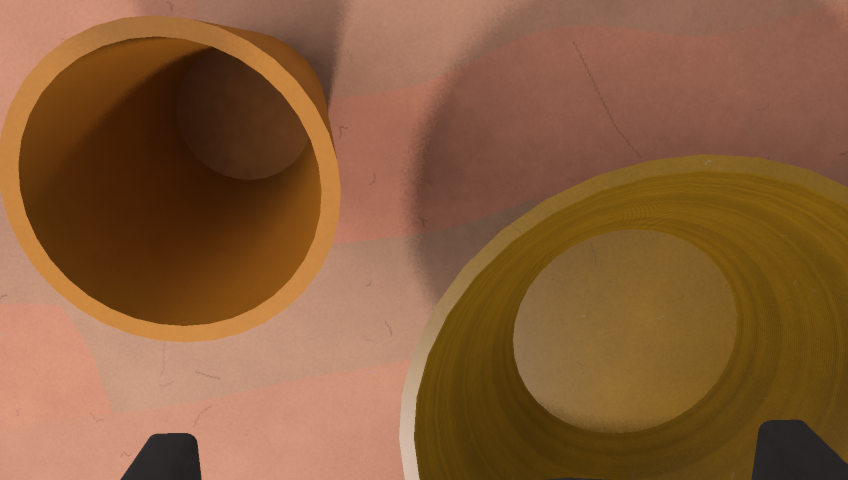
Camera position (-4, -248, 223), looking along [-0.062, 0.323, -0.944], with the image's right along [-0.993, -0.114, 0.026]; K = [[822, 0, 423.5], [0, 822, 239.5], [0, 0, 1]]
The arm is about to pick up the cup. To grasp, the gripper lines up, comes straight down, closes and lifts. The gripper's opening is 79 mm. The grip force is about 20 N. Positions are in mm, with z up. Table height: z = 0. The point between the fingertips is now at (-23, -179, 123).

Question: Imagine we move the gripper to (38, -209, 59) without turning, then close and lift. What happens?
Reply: It's held firmly, and lifts cleanly.

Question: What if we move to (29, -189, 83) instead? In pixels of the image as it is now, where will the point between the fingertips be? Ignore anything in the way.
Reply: (183, 272)

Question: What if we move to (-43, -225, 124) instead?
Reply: (687, 184)

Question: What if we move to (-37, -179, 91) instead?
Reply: (542, 375)

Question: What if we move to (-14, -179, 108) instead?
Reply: (419, 415)
